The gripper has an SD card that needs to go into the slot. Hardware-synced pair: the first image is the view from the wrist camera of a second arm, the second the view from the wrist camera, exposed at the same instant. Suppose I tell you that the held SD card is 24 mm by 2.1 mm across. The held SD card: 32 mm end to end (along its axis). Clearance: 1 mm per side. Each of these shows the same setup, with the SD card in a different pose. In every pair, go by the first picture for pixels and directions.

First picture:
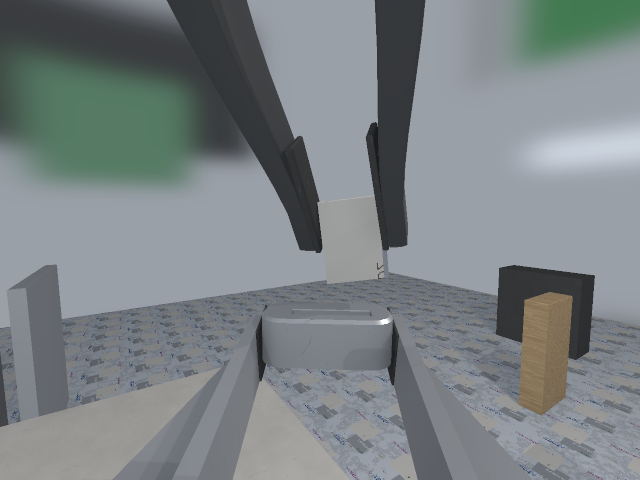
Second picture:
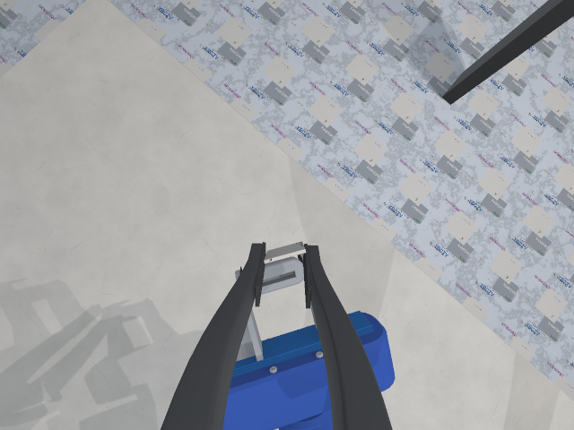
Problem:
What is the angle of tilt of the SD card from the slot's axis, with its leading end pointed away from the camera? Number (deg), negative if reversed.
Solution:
4
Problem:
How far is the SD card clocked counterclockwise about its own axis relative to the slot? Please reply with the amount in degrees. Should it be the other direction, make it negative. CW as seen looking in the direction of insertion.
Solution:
1
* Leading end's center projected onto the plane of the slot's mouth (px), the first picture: (357,294)
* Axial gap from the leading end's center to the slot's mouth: 5.5 mm

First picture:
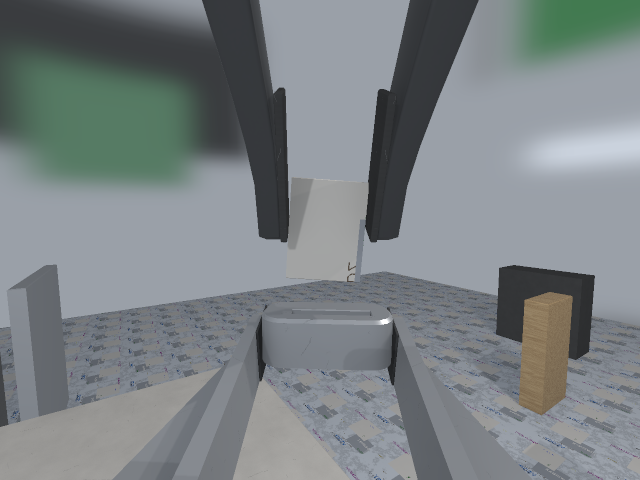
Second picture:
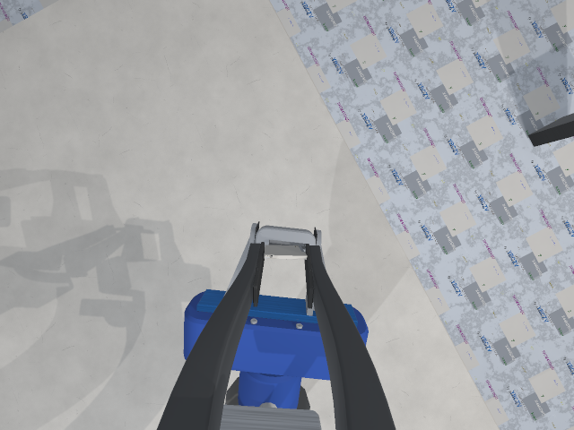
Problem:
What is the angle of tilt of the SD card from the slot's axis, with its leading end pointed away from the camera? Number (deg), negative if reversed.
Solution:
0
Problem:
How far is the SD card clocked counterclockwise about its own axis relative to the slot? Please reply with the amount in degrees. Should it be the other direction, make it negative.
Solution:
4
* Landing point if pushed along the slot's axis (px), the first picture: (322,311)
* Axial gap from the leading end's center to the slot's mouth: 11.0 mm

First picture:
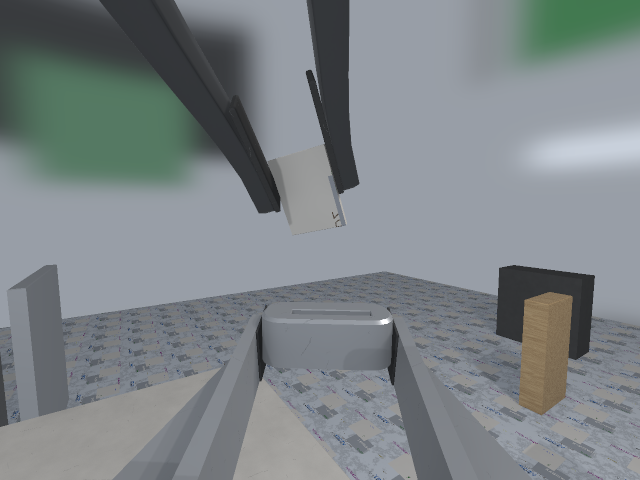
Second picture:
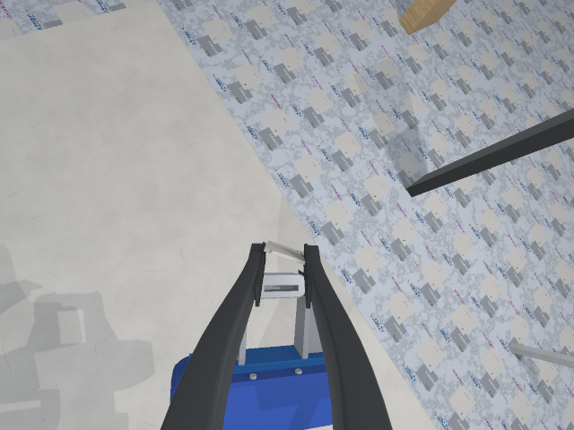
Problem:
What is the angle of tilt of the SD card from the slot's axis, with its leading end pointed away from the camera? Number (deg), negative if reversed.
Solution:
12
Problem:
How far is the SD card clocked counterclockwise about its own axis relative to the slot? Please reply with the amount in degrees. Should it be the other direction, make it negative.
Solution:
-17
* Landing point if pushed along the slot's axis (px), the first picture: (318,286)
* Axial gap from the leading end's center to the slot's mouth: 24.3 mm

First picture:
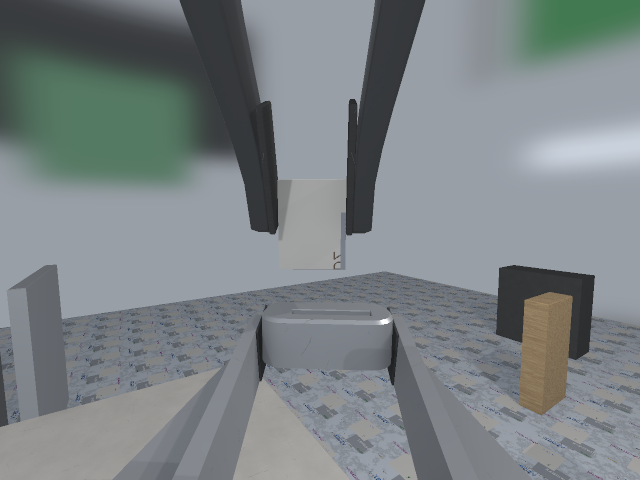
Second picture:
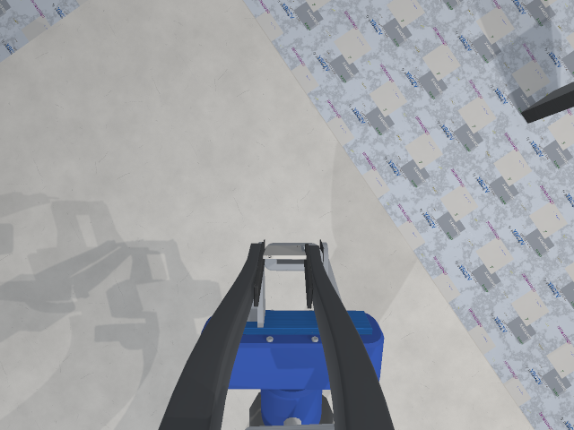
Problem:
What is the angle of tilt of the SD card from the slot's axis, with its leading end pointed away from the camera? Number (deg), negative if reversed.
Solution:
0
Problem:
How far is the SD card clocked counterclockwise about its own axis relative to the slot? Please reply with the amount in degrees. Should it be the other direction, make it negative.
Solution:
0
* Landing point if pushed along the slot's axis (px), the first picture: (312,299)
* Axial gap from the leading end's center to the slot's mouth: 11.7 mm

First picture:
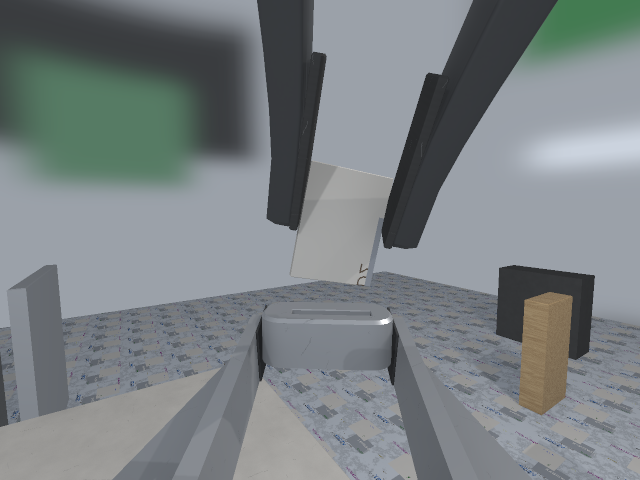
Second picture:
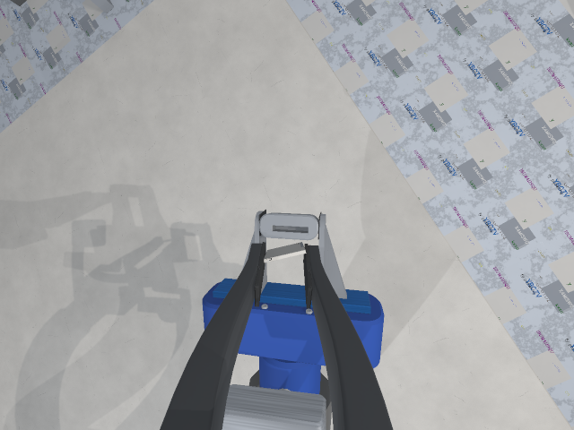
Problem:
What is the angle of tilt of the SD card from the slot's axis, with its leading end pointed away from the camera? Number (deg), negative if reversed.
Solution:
-1
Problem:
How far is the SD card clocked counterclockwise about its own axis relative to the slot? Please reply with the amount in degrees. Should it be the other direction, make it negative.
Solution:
15
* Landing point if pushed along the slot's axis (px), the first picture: (329,325)
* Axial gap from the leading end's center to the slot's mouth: 13.6 mm

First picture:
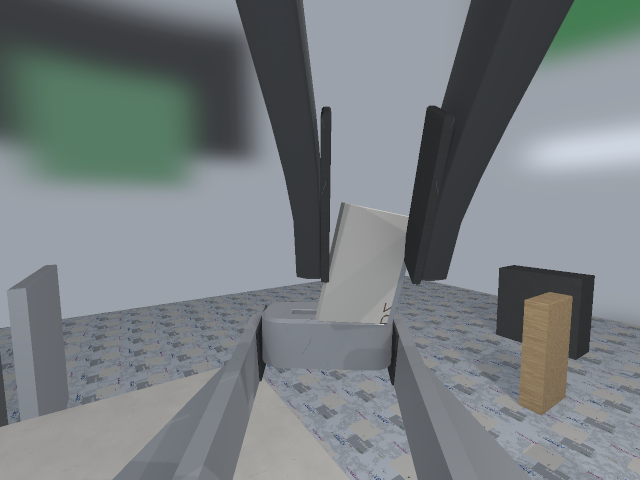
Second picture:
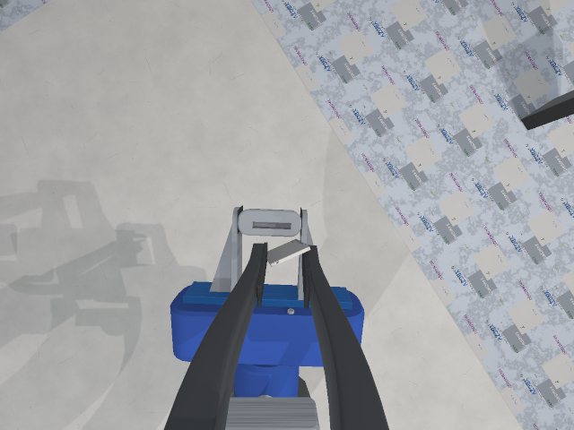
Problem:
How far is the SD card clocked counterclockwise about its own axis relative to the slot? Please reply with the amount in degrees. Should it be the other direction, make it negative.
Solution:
24
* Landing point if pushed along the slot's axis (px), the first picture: (354,330)
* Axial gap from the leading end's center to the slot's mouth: 2.8 mm
